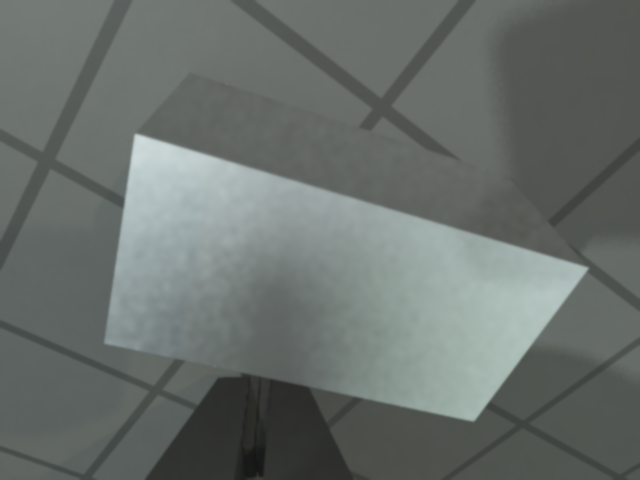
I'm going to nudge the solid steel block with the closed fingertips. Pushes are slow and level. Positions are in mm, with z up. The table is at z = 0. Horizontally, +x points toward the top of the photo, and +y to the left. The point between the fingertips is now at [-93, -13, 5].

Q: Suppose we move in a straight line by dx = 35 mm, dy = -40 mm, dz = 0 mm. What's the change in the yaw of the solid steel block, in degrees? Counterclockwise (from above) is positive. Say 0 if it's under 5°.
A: 34

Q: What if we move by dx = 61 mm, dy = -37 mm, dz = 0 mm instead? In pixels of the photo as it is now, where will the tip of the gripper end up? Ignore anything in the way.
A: [468, 119]
